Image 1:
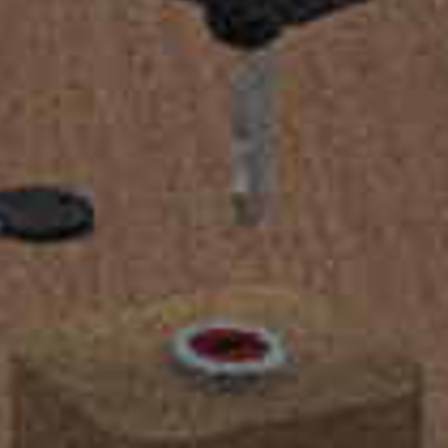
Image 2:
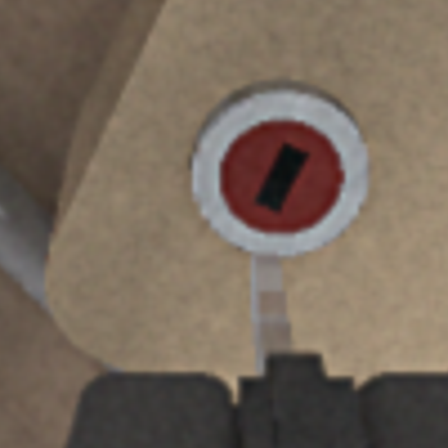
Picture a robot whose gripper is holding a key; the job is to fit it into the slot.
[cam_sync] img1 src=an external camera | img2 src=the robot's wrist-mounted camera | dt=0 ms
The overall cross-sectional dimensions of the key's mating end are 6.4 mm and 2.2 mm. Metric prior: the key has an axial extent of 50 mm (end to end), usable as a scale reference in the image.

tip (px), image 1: (247, 226)
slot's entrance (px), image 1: (228, 345)
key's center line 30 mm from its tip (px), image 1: (252, 31)
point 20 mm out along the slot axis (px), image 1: (231, 218)
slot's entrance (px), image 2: (281, 177)
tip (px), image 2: (263, 264)
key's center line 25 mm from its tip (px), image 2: (280, 416)
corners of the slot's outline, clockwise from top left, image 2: (283, 141), (310, 153), (279, 213), (252, 202)
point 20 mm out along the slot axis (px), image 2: (294, 262)
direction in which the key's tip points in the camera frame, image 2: [0.00, -0.46, 0.89]
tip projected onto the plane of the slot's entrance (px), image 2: (254, 182)
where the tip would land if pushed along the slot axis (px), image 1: (245, 349)

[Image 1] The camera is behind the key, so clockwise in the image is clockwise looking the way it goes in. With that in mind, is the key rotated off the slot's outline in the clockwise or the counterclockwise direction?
It's rotated off in the counterclockwise direction.

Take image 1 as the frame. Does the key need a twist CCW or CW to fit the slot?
It needs a 25° twist CW.

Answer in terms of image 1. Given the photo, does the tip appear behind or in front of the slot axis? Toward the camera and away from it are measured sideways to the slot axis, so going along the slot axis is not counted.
in front

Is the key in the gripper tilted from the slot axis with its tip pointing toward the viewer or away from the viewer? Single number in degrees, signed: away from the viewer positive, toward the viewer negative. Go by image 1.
-1
